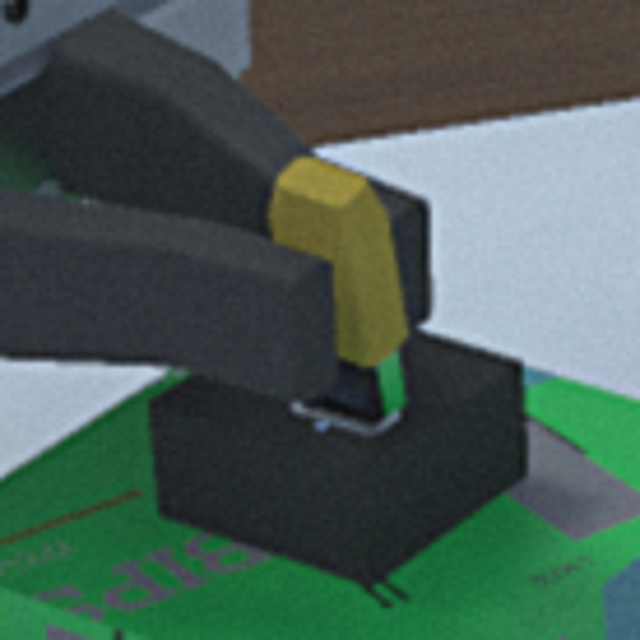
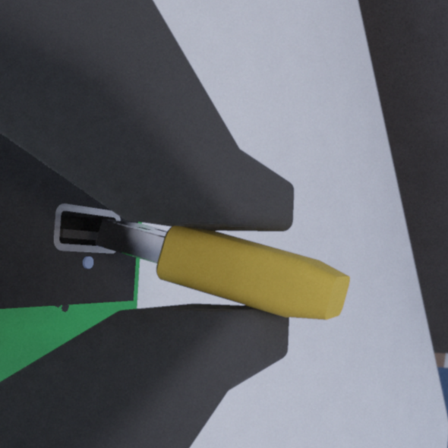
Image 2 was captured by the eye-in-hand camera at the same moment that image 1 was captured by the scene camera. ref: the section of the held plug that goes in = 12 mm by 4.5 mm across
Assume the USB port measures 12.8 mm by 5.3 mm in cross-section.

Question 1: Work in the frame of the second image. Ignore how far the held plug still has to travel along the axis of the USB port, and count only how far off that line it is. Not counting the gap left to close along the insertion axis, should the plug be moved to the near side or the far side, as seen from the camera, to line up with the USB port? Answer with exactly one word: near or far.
near

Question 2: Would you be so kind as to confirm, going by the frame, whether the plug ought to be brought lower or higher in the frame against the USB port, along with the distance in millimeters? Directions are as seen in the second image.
Higher, 0.6 mm

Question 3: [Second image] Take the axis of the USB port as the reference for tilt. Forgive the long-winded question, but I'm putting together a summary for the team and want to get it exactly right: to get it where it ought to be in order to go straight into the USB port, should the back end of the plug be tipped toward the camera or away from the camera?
Toward

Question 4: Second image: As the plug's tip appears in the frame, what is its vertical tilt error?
Tip tilted up

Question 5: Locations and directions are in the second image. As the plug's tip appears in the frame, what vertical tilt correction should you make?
Tip tilted down
